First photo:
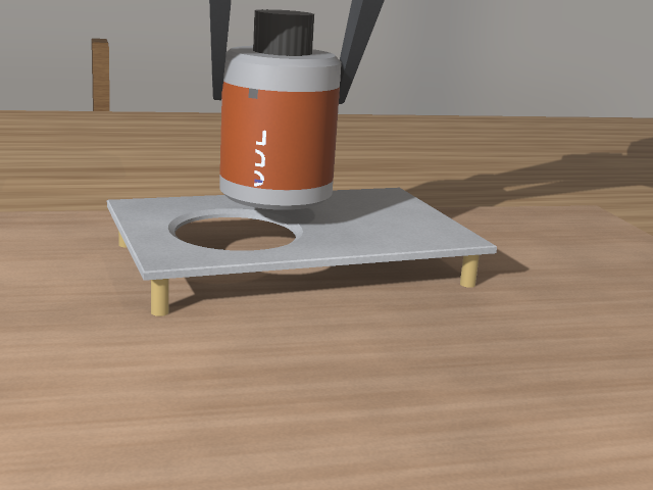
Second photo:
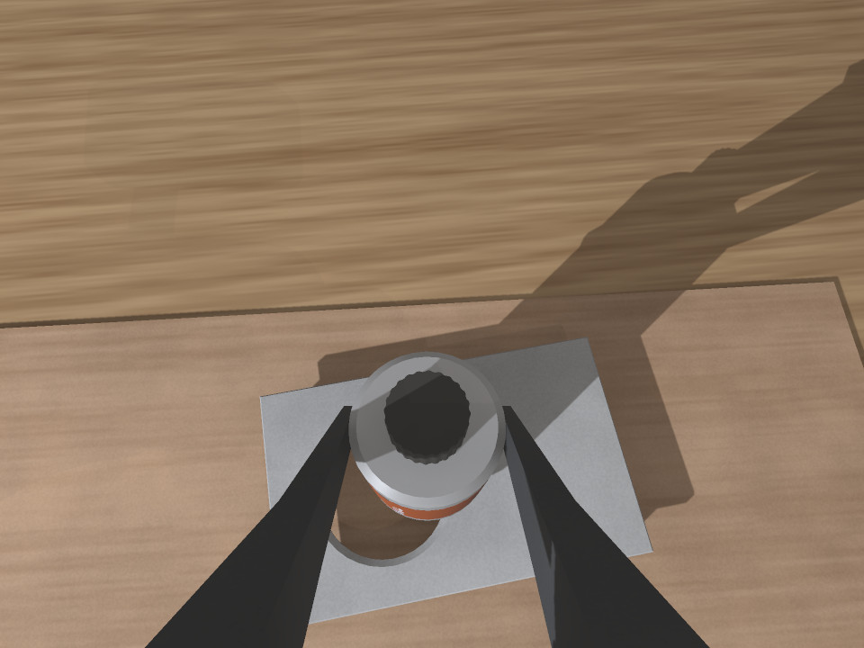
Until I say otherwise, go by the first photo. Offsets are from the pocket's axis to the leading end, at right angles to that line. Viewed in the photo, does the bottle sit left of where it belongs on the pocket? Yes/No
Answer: No
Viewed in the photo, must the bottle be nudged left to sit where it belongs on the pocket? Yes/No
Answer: Yes
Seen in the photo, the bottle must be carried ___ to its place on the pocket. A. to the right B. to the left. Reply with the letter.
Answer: B
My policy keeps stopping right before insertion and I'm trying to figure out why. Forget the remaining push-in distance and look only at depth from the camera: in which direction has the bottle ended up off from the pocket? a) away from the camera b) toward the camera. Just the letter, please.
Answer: a
